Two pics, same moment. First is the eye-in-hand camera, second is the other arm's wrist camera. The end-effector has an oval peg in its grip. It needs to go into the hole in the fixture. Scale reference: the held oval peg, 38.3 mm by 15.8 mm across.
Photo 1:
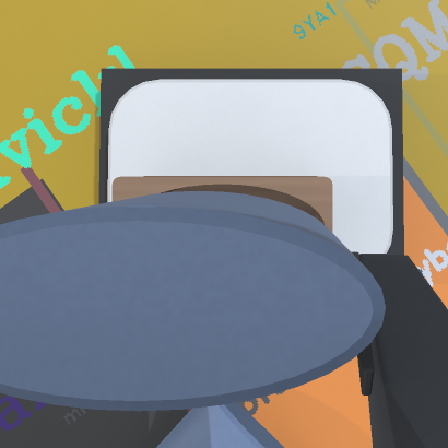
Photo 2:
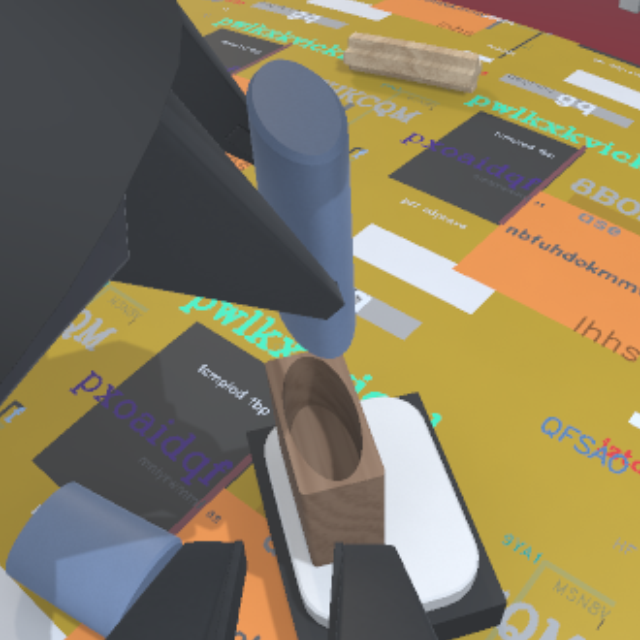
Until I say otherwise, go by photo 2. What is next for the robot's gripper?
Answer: It's lined up and straight, so guide it straight in.
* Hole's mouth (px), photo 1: [222, 229]
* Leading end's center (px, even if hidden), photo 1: [199, 247]
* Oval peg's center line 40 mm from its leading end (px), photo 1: [150, 297]
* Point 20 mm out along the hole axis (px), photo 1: [213, 238]
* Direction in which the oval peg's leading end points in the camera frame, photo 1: [0.00, 0.07, 1.00]
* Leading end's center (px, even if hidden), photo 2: [311, 296]
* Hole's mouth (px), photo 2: [321, 414]
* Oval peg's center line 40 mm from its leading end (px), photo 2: [296, 129]
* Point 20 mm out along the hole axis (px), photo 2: [315, 359]
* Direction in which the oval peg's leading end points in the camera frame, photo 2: [0.00, 0.62, 0.78]
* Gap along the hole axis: 39 mm
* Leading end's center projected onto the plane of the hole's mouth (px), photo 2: [323, 413]
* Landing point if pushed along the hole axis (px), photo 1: [220, 226]
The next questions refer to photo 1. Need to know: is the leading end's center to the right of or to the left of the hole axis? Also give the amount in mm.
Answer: 0 mm
